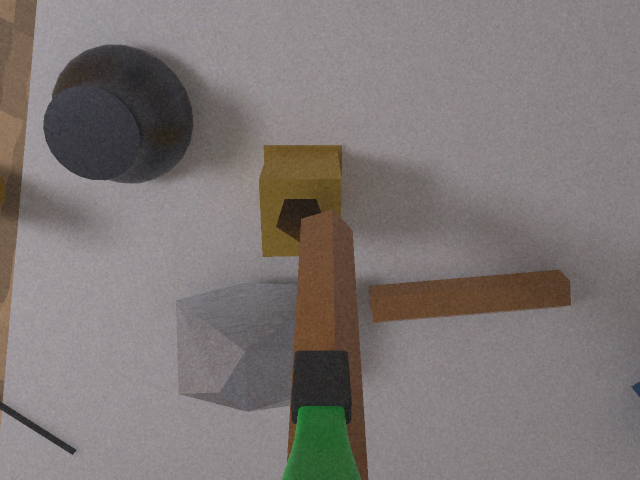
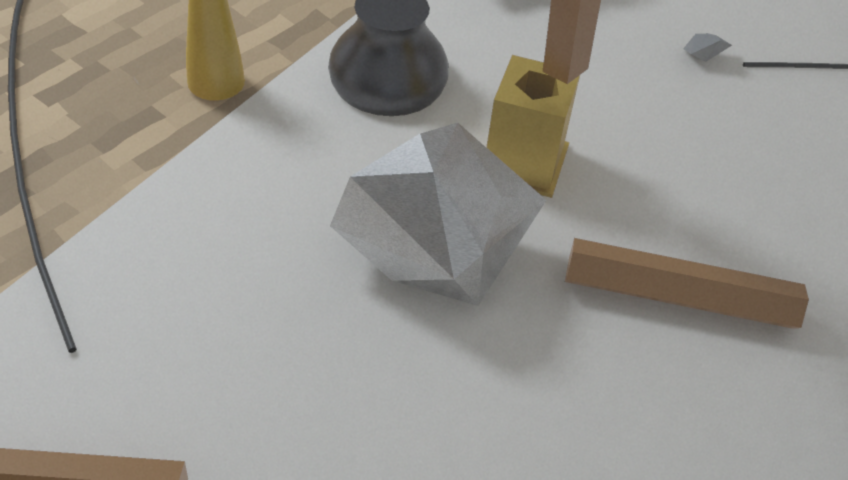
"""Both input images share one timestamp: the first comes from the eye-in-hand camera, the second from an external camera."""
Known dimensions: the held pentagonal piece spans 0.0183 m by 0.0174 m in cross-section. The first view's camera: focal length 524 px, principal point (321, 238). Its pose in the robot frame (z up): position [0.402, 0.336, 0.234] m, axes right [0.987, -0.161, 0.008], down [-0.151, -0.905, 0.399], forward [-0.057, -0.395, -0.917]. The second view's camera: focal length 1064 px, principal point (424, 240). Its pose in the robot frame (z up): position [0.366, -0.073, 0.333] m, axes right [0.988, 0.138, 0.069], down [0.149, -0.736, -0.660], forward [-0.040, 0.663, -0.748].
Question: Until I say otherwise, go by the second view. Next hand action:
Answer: Swing the held pentagonal piece's tail end 2° right and 16° away from the camera, pivoting on its tip. Twist it 21° clockwise, as seen from its tail end. Move the held pentagonal piece 8.7 mm left. Then push it straight in.
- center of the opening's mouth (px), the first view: (300, 219)
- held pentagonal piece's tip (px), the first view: (324, 231)
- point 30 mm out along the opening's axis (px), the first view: (298, 253)
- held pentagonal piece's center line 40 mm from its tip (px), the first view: (324, 318)
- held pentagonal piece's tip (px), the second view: (564, 64)
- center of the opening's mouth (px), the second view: (538, 85)
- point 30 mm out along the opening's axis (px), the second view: (549, 25)
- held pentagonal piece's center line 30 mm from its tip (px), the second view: (571, 16)
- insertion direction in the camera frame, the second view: [-0.07, 0.66, 0.75]
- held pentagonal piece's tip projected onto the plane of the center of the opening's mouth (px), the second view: (559, 89)
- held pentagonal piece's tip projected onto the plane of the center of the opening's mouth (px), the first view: (324, 217)

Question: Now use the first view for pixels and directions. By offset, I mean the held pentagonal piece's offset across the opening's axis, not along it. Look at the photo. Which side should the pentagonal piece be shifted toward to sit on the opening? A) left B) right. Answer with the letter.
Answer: A
